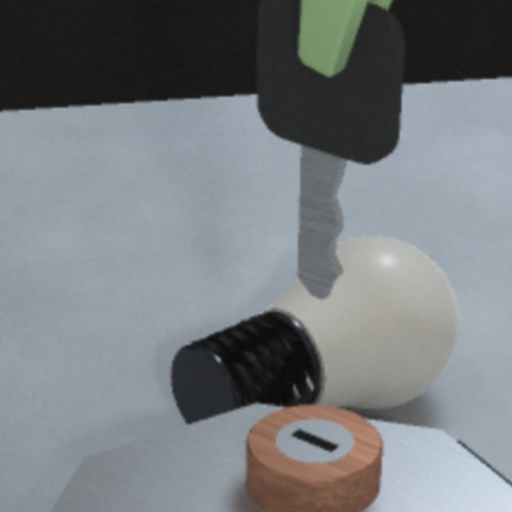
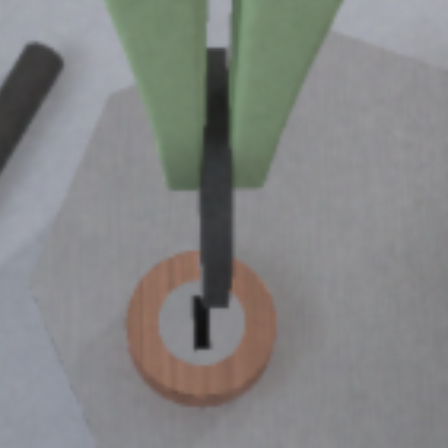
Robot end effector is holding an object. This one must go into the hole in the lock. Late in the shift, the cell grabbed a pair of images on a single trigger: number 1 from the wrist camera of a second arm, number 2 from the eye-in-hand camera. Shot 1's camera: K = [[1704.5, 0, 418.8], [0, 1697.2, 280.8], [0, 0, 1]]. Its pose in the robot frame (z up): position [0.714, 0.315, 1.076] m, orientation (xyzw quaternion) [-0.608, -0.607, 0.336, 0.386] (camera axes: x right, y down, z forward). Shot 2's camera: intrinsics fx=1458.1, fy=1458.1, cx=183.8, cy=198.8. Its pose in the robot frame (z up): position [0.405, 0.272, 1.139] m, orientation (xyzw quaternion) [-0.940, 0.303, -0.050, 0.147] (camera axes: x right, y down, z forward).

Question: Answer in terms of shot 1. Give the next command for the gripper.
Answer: It's lined up and straight, so guide it straight in.
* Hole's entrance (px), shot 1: (314, 440)
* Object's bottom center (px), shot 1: (320, 295)
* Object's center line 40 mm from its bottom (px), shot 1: (327, 92)
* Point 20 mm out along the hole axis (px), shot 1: (318, 351)
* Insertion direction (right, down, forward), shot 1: [-0.06, 0.88, 0.48]
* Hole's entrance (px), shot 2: (201, 322)
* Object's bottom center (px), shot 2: (206, 273)
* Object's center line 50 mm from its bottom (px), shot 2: (215, 163)
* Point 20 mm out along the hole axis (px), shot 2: (203, 294)
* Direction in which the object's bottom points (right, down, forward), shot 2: [-0.01, 0.31, 0.95]
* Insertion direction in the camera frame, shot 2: [0.00, 0.31, 0.95]
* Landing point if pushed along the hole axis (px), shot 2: (203, 321)
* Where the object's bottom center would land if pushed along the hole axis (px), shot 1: (314, 441)
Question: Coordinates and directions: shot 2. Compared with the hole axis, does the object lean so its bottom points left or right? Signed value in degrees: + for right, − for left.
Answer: -0.1
